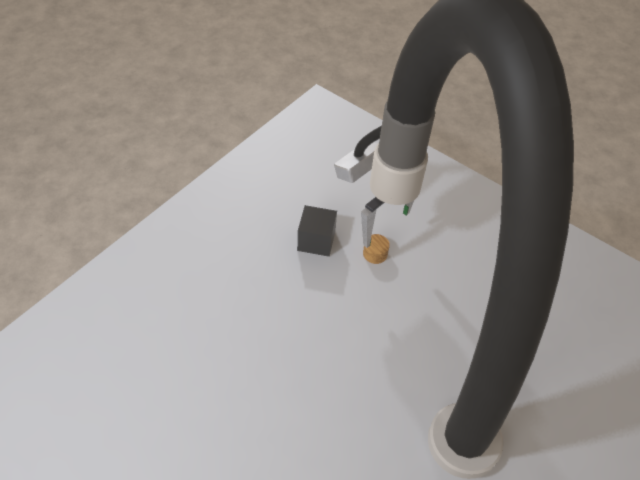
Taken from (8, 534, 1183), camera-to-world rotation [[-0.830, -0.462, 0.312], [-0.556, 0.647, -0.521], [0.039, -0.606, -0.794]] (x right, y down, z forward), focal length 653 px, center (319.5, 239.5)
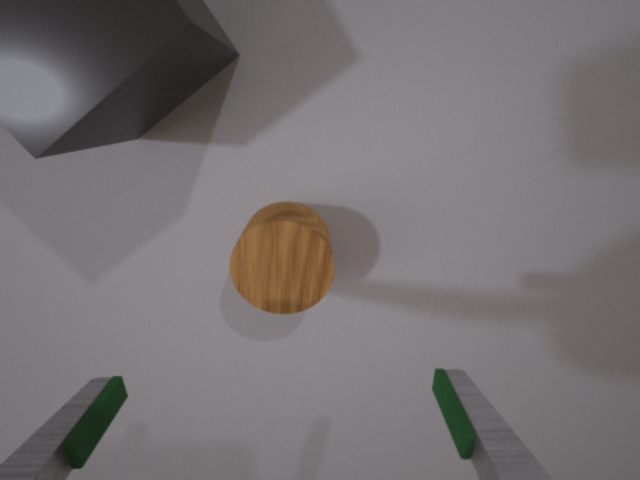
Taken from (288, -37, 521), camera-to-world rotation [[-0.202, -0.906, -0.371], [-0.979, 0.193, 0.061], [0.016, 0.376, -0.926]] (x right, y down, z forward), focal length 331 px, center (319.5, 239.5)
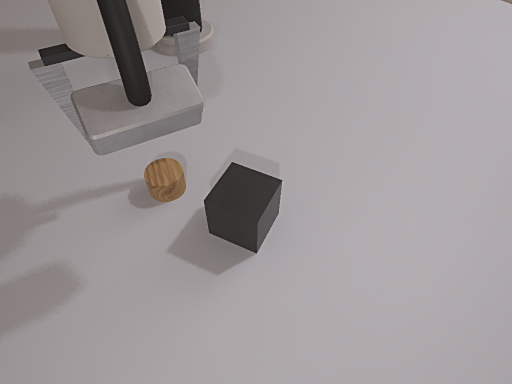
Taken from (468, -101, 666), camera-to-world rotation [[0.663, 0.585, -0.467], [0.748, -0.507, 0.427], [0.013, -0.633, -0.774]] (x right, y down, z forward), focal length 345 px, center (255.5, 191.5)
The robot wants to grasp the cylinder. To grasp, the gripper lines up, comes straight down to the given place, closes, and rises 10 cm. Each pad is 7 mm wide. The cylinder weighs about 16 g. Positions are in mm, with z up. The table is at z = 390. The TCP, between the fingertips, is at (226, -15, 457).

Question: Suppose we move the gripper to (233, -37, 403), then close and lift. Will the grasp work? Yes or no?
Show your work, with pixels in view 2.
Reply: Open fingertips: (244, 256) and (442, 252)
Their height above the table: 13 mm
Way in: a finger hits the cylinder at (234, 276).
Answer: No

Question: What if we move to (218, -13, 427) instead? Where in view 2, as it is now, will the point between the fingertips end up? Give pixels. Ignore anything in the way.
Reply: (289, 335)

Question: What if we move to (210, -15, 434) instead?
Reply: (298, 366)

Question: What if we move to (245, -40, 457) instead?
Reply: (365, 303)

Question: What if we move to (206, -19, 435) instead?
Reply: (313, 374)
